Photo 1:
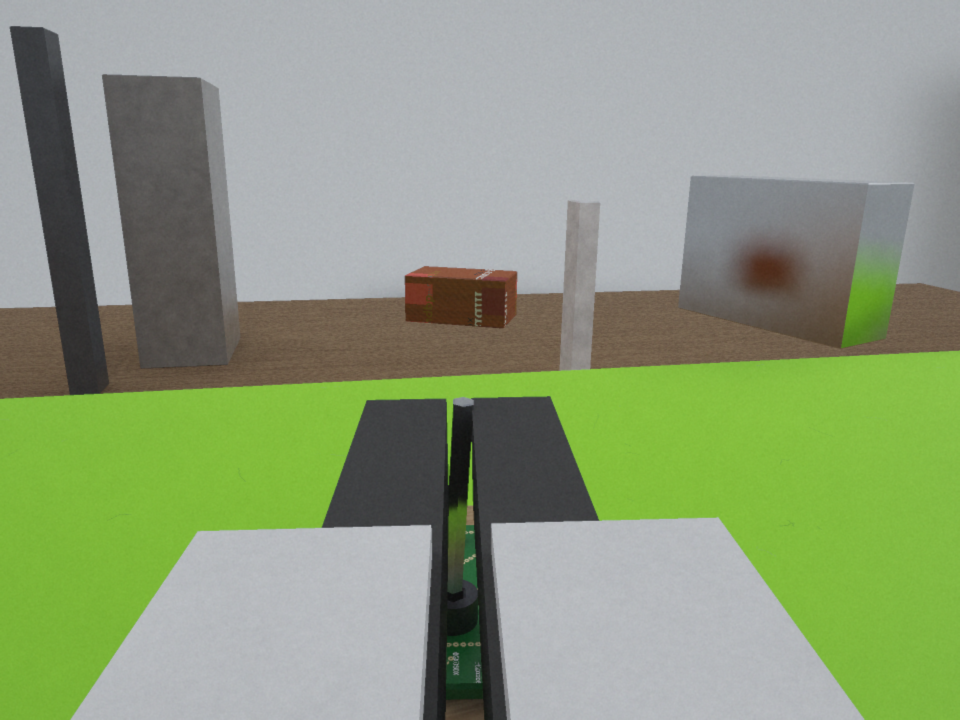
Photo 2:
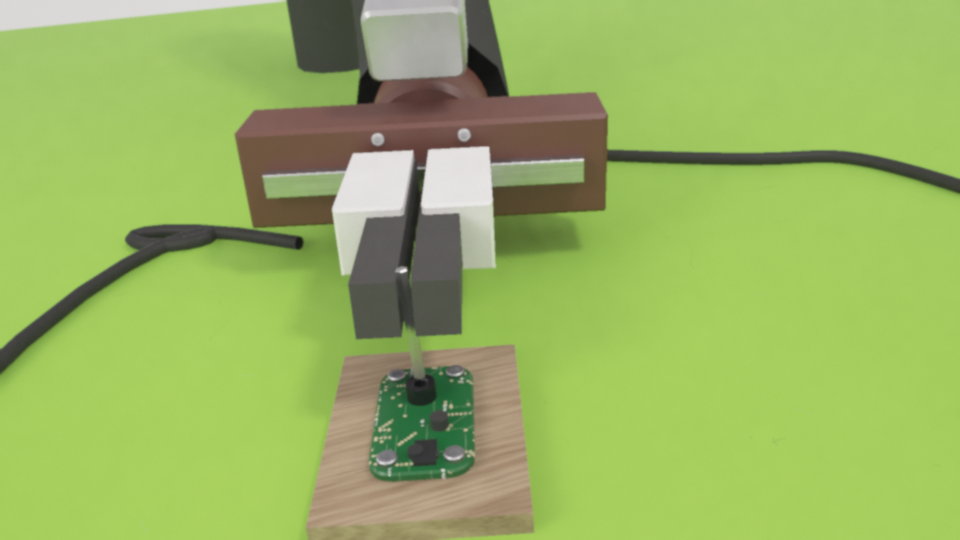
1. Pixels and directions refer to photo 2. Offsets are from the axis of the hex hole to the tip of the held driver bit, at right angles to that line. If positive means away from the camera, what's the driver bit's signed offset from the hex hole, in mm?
+0.8 mm
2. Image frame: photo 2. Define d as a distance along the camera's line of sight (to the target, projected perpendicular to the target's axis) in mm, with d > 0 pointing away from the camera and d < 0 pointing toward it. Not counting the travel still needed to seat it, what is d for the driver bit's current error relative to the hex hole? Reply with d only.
0.8
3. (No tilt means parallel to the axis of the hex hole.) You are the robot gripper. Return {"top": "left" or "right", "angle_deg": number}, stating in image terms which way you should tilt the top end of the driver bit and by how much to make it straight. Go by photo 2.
{"top": "right", "angle_deg": 2.2}
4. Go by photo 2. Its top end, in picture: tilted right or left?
left
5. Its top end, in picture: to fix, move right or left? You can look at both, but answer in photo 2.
right
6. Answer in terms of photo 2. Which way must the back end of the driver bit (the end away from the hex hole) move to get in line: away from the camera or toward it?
Toward it
